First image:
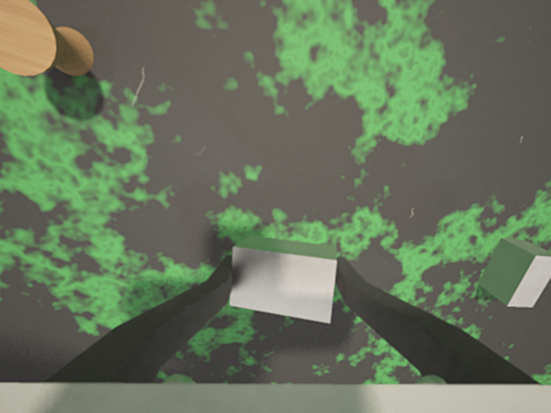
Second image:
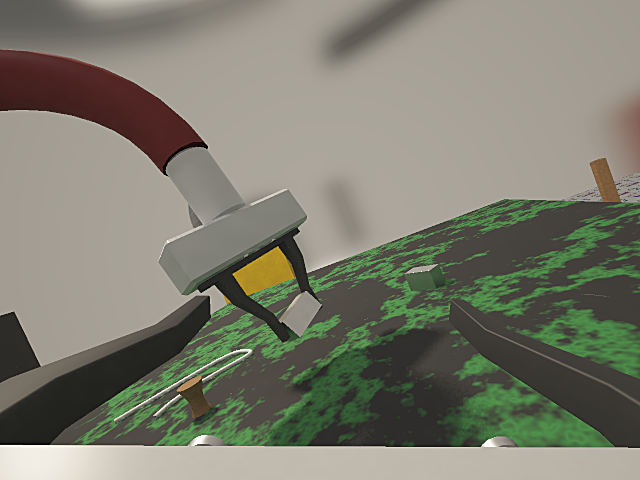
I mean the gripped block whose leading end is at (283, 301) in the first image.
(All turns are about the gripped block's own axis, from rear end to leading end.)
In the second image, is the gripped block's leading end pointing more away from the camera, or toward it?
toward

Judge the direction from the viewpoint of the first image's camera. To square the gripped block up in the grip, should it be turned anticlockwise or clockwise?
anticlockwise

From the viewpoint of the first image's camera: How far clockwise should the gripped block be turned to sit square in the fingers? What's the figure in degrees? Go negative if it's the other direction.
-12

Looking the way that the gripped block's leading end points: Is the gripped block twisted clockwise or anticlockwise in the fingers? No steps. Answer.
clockwise
